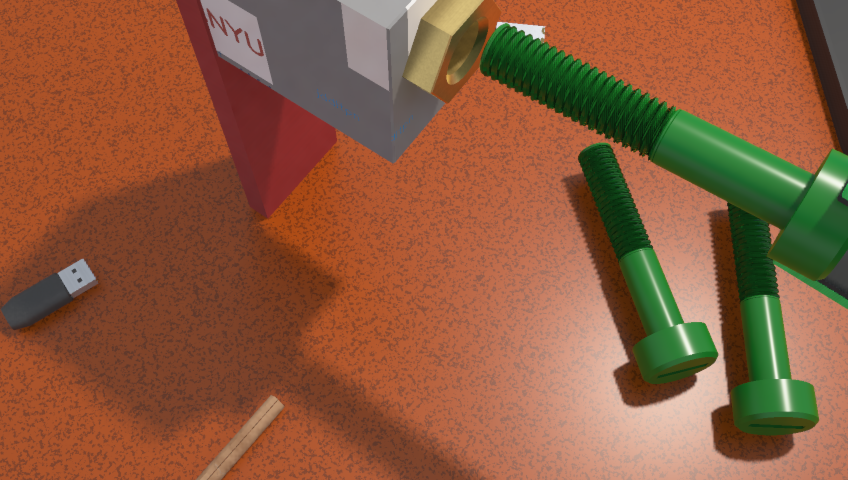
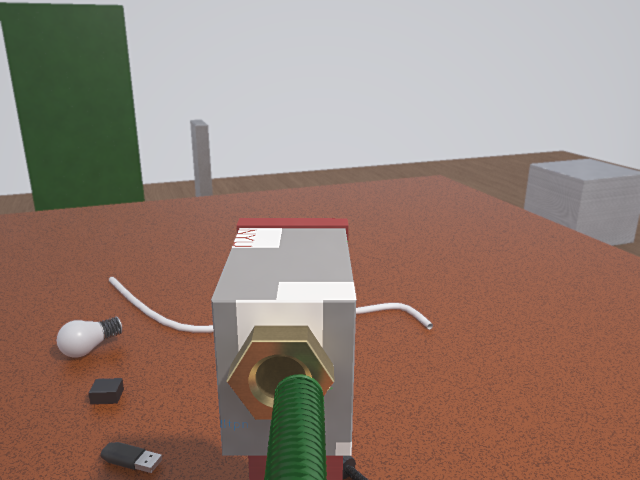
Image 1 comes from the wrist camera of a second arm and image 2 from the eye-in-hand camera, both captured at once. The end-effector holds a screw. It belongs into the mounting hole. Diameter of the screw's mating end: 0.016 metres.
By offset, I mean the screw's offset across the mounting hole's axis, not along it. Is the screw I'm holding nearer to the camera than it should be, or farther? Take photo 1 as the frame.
It's farther than it should be.
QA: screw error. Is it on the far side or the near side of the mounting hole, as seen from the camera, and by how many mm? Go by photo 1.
Far side, 4.8 mm
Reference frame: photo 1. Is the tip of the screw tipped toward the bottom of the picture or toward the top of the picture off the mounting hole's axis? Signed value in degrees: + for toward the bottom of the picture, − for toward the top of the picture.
2.0
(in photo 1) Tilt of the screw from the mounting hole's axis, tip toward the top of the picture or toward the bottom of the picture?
Down
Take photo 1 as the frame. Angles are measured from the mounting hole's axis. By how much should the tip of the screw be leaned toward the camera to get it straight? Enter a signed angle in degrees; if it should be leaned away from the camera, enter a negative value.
2.2°
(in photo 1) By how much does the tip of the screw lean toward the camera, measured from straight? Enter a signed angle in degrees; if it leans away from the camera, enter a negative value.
-2.2°
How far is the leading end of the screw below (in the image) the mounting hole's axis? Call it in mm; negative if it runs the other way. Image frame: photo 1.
-4.1
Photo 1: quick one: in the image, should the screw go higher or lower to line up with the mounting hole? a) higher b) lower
b
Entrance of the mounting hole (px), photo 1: (467, 51)
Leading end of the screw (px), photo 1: (493, 48)
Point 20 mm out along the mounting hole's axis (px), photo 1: (529, 85)
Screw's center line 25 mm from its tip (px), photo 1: (571, 87)
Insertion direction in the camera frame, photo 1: [-0.82, -0.52, 0.25]
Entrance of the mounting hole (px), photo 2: (280, 381)
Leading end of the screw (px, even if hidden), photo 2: (299, 394)
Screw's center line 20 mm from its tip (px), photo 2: (297, 435)
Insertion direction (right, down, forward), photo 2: [-0.01, -0.35, 0.94]
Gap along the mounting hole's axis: 4.7 mm
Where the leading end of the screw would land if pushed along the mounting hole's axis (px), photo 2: (299, 386)
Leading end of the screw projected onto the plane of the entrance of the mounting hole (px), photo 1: (479, 40)
